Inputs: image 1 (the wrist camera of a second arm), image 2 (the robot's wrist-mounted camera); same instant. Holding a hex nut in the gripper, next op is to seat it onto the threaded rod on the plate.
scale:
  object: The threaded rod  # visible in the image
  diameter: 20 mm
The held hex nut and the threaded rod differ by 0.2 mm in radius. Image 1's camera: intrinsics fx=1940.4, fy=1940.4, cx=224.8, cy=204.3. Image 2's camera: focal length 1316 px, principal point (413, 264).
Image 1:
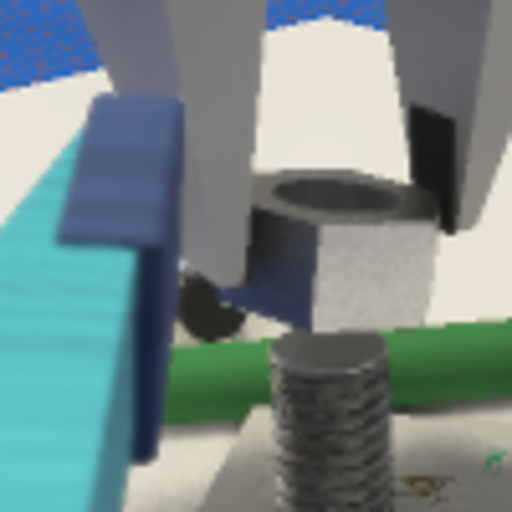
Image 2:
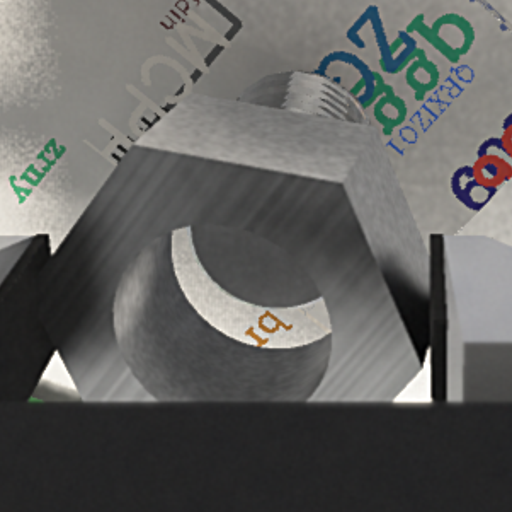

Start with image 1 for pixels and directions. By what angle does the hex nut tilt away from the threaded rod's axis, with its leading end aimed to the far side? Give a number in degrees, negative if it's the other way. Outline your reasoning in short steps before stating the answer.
If it were straight, the hex nut would be seen about 68° from end-on
It's seen about 72° from end-on
Its rear end leans 72 - 68 = 4° to the far side, so its leading end points to the near side
Answer: -4
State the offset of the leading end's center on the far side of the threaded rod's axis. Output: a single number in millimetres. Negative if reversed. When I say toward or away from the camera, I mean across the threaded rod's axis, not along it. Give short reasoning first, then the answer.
Image 1: leading end at (327, 298), threaded rod at (328, 344)
Image 2: leading end at (267, 258), threaded rod at (274, 231)
Let g be the gap along the axis, d the offset away from image 1's camera, and s the offset to the right in image 1
s ≈ 0.0 mm
In image 1 it looks 7.2 mm out along the axis: 0.92 g + 0.39 d = 7.2
In image 2 it looks 2.9 mm out along the axis: 0.38 g + 0.9 d - 0.22 s = 2.9
Solving: g = 7.9 mm, d = -0.1 mm
Answer: -0.1
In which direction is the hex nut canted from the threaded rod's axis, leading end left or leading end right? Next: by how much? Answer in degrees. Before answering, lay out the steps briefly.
Leading end at (327, 298)
10 mm back along its center line: (332, 238)
If it were straight, that would be at (324, 239)
The difference has a component of 7.9 px right
At about 6.36 px/mm, that's 7.9 / 6.36 = 1.2 mm
Its rear end leans asin(1.2 / 10) = 7° that way, so its leading end points left
Answer: 7° left
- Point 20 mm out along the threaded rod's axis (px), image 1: (323, 226)
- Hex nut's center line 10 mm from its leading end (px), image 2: (241, 298)
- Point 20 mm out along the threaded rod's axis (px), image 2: (254, 309)
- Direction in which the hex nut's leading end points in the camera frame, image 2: [0.14, -0.38, 0.91]
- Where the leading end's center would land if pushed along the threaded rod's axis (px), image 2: (274, 230)
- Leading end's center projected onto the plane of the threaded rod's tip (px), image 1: (328, 344)
